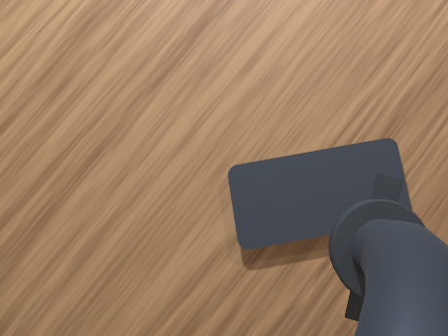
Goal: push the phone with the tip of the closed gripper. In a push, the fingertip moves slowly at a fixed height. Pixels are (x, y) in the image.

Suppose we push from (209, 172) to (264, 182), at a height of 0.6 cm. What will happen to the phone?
It slides along with almost no turn.

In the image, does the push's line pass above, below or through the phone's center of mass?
Through it

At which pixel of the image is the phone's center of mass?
(318, 192)

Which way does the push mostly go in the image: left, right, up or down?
right
